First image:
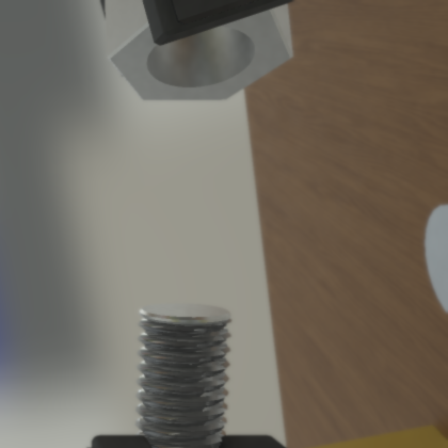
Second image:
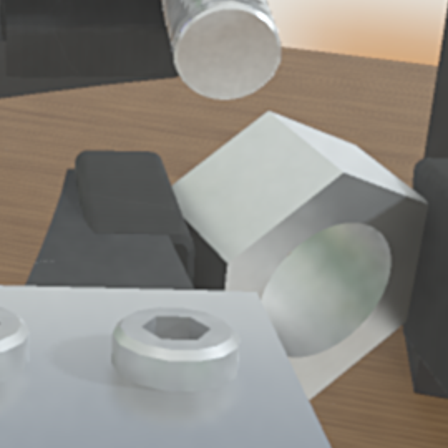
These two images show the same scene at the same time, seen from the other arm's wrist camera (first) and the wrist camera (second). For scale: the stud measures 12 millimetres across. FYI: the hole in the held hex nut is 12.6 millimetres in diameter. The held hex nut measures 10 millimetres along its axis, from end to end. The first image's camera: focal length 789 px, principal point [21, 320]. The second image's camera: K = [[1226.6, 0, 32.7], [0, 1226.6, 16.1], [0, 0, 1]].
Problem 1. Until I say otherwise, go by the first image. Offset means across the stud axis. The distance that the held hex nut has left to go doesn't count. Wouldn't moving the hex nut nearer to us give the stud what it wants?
No

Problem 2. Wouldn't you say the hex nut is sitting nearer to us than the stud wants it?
Yes

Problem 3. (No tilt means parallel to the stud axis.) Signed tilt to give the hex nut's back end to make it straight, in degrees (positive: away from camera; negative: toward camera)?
-25°

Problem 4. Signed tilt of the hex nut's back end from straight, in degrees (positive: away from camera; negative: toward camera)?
+25°

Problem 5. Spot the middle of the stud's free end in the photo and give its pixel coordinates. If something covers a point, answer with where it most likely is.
[184, 309]

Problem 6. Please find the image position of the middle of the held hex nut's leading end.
[200, 58]

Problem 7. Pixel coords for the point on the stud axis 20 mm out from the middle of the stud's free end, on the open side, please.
[190, 150]

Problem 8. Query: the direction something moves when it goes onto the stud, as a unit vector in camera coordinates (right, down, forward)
[0.00, 0.98, 0.18]

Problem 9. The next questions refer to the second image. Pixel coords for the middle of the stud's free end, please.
[228, 54]

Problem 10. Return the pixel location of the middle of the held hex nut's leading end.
[253, 222]

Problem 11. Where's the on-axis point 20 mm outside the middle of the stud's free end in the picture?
[255, 153]

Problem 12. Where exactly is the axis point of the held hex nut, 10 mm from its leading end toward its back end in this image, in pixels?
[324, 290]

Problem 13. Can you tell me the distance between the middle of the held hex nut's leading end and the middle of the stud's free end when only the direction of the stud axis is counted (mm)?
31

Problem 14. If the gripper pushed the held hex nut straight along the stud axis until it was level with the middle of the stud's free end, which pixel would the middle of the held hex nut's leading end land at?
[212, 57]

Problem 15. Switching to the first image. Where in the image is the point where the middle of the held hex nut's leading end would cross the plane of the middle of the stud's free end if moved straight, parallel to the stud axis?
[190, 311]
